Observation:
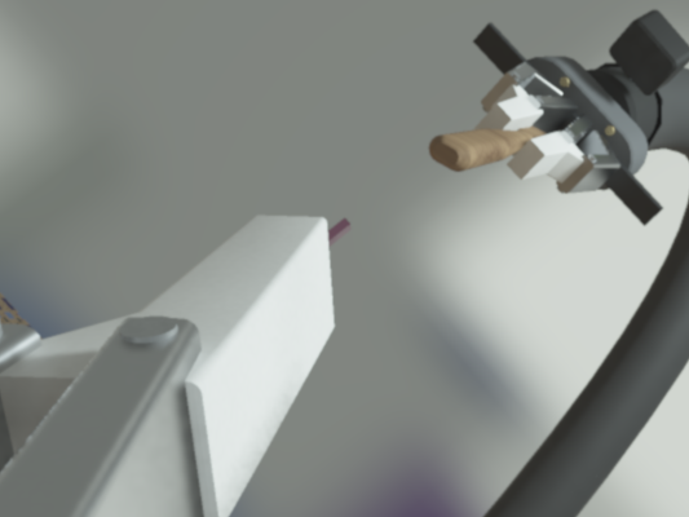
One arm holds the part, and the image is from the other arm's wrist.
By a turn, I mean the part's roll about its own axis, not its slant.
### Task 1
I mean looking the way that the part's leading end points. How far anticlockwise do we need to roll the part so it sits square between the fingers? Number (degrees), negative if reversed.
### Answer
19
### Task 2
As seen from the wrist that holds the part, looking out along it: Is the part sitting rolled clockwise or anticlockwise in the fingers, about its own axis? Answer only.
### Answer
clockwise
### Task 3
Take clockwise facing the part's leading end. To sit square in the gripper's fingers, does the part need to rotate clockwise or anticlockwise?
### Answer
clockwise
